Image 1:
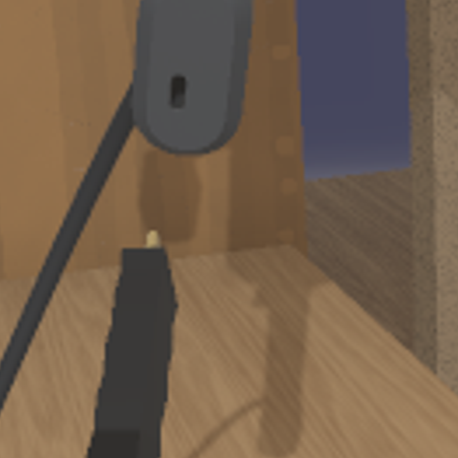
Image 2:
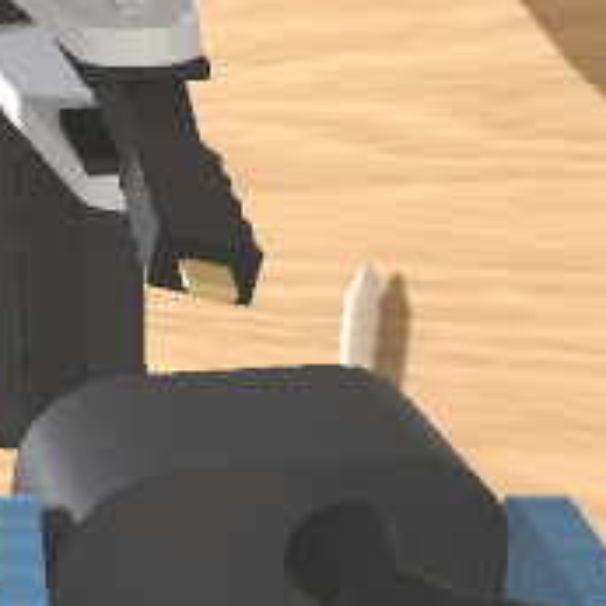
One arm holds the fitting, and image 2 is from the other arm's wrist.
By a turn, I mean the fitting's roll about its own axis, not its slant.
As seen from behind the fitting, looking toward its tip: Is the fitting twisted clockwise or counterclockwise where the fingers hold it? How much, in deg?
counterclockwise, 15°
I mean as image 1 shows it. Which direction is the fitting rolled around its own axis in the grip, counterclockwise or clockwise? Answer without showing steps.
counterclockwise
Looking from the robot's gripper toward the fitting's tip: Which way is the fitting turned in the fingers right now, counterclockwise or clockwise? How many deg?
counterclockwise, 15°
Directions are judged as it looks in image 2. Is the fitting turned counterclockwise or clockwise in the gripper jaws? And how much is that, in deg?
clockwise, 15°
